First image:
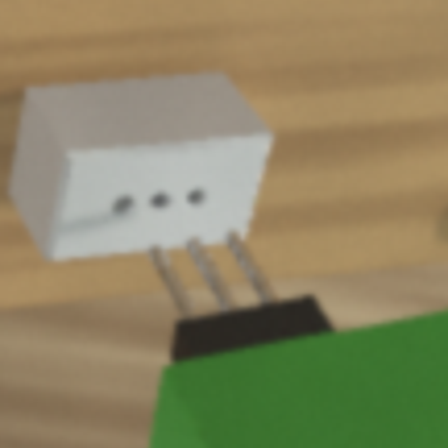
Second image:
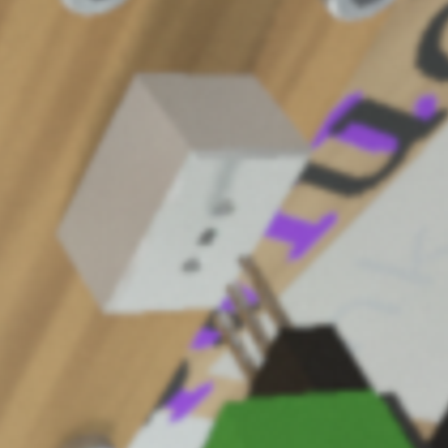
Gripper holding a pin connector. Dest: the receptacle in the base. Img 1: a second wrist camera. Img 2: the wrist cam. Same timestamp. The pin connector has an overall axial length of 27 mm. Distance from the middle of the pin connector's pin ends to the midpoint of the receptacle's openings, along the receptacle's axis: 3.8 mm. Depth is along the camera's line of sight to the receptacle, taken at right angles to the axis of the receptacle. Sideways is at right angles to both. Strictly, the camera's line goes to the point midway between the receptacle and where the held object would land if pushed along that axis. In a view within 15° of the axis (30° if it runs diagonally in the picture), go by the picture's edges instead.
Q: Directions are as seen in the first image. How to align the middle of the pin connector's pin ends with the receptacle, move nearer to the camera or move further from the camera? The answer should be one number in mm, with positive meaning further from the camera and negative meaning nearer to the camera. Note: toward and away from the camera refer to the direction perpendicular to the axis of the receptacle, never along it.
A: -0.6
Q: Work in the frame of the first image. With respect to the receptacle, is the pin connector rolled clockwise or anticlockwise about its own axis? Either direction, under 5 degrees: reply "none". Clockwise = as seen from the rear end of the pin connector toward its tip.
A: anticlockwise
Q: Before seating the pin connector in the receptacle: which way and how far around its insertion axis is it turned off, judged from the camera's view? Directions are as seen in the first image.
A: counterclockwise 8°
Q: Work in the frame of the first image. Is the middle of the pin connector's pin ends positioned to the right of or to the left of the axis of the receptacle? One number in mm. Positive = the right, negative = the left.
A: 0.3
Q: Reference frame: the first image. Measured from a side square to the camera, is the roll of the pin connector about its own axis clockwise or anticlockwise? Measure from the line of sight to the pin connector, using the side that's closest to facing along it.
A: clockwise
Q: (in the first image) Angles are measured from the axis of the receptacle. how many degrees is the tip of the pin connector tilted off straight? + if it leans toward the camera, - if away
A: +5°
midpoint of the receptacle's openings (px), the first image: [159, 202]
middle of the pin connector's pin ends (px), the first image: [192, 242]
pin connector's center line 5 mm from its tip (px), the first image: [227, 303]
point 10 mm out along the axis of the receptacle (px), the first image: [230, 309]
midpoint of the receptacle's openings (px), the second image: [208, 237]
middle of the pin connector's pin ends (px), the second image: [232, 287]
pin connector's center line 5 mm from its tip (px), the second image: [268, 351]
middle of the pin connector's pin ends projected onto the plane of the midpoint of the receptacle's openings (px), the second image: [201, 243]
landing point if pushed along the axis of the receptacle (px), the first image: [167, 204]
